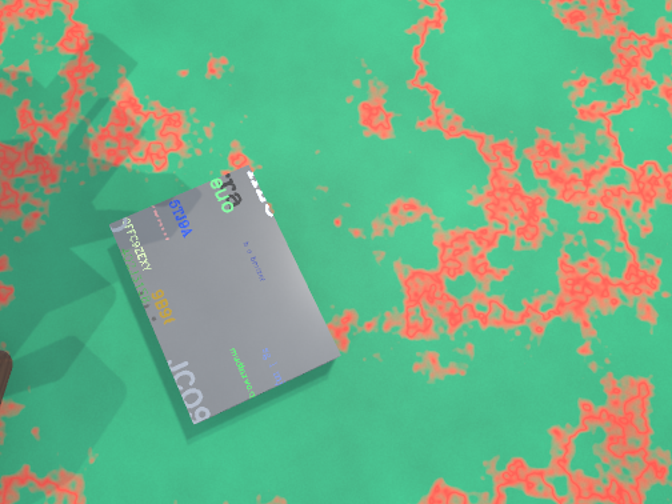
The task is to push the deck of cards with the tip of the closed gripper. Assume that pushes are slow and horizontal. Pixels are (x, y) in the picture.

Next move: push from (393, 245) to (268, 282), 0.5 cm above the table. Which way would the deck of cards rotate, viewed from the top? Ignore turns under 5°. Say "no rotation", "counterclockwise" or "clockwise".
no rotation
